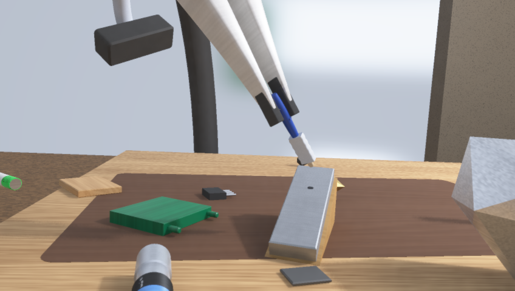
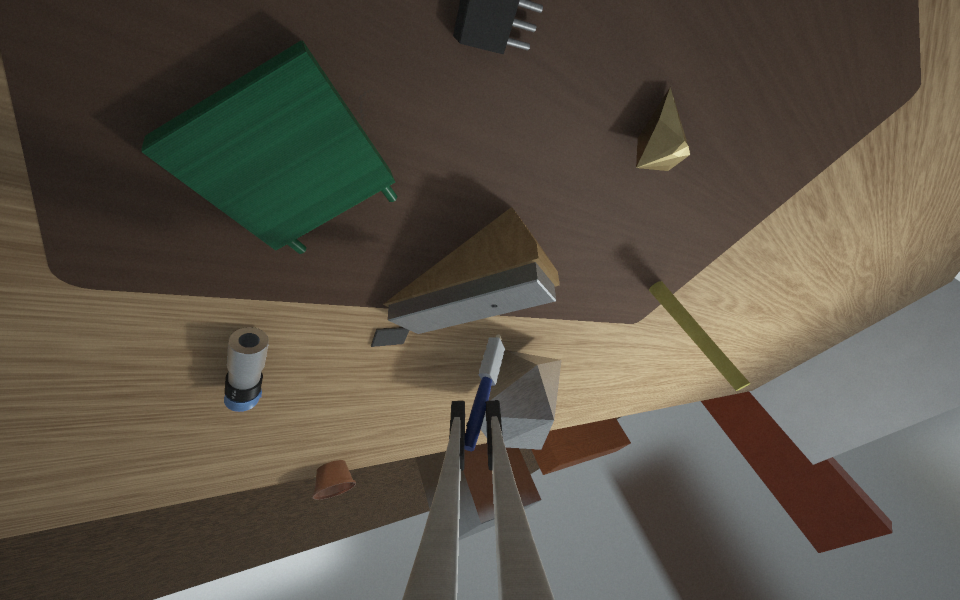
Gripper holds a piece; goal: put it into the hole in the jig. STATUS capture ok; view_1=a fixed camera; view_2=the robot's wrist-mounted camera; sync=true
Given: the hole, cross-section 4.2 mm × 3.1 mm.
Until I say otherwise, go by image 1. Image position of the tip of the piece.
[311, 166]
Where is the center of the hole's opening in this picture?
[310, 187]
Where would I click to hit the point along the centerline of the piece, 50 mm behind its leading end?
[276, 101]
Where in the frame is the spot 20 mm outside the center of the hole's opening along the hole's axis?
[310, 161]
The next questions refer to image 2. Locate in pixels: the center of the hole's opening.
[494, 306]
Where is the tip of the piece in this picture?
[498, 336]
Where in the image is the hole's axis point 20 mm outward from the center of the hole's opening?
[496, 344]
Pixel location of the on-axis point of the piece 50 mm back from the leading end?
[471, 436]
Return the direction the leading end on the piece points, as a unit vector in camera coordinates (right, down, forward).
[0.25, -0.70, 0.67]
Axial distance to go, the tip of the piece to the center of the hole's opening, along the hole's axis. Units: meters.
0.0158 m
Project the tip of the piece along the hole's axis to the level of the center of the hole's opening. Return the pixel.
[497, 305]
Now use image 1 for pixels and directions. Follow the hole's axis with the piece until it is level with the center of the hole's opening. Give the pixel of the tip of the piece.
[311, 186]
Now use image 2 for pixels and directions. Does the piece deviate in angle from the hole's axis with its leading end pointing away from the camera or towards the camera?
away
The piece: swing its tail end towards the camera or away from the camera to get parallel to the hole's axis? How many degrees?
away, 20.0°
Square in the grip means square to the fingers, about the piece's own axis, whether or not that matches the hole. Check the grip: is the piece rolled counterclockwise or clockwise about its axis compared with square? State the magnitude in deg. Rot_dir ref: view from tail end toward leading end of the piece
Can't tell exactly from this view: probably between 0.0° and 47.0° counterclockwise. I'd look again from closer, or from another side.
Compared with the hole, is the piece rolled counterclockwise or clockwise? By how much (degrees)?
Hard to tell from this view: probably between 17.0° clockwise and 30.0° counterclockwise. A closer look or another angle would help.
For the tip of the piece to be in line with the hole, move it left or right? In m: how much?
left, 0.0015 m
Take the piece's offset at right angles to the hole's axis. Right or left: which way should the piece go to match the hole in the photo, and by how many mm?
Left, 1.5 mm
